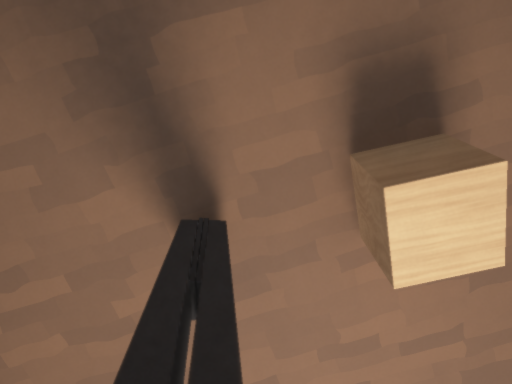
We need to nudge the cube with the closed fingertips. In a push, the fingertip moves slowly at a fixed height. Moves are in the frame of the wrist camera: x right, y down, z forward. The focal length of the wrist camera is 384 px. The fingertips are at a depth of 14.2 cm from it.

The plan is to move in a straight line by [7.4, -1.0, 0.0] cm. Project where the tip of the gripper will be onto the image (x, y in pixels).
[403, 207]

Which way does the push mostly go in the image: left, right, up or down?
right

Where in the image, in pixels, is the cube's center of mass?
[420, 205]

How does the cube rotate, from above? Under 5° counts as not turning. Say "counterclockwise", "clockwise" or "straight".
counterclockwise
